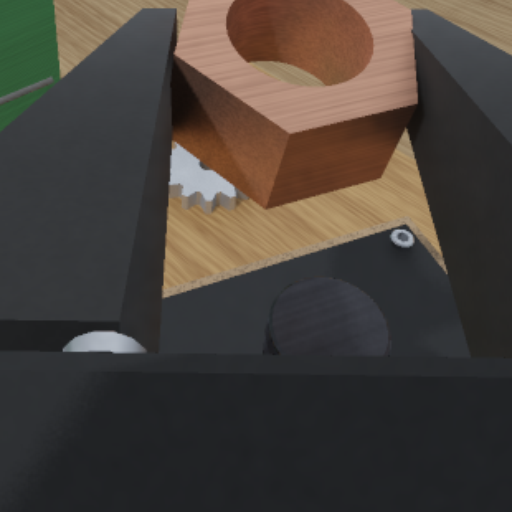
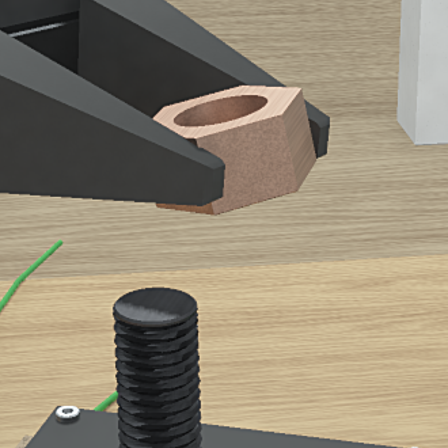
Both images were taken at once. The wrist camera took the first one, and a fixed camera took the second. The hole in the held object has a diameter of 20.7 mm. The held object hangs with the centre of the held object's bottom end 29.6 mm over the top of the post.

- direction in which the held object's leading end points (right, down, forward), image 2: [0.20, 0.91, 0.38]
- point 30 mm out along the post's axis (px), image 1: (358, 186)

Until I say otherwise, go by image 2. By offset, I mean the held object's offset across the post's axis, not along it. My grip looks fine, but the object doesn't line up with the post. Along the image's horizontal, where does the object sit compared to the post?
To the right of it.

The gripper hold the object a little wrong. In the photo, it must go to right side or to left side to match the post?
Left side
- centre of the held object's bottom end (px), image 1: (276, 109)

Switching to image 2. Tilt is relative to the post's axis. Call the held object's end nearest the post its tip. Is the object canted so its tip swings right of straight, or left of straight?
Right

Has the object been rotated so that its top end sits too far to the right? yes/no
no
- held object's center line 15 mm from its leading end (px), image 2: (222, 119)
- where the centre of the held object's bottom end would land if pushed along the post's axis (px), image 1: (261, 240)
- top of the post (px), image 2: (155, 303)
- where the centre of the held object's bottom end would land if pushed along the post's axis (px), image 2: (239, 307)
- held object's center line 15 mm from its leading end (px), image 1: (296, 40)

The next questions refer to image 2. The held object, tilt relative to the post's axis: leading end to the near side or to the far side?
near side
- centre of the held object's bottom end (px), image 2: (237, 184)

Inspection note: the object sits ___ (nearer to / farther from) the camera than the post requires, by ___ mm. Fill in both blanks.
Nearer to, 2.9 mm

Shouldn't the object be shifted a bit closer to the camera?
No
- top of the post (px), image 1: (329, 324)

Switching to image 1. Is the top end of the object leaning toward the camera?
Yes

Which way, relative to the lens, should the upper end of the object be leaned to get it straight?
Away from the lens

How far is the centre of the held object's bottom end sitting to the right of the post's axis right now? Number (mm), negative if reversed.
-13.2

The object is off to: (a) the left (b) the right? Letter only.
a

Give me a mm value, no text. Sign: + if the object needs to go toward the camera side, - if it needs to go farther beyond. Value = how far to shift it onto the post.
14.0

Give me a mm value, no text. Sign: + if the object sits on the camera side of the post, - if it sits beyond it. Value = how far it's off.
-14.0
